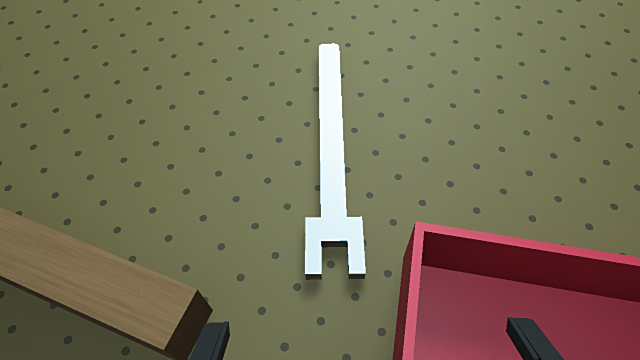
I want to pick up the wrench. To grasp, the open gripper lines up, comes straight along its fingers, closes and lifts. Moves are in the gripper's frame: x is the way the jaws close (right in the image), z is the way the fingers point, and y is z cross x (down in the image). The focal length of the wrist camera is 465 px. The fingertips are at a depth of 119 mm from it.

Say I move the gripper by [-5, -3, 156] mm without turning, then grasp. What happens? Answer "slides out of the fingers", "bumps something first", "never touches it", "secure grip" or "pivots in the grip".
secure grip

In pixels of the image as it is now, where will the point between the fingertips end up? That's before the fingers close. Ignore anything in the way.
[333, 155]

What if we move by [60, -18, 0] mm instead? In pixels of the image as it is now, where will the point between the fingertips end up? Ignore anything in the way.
[616, 261]

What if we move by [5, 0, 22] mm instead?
[377, 281]

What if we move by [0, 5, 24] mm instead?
[360, 293]

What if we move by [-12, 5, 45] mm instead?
[321, 259]

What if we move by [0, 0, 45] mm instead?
[355, 247]

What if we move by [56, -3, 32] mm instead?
[533, 253]

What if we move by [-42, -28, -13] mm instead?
[176, 254]
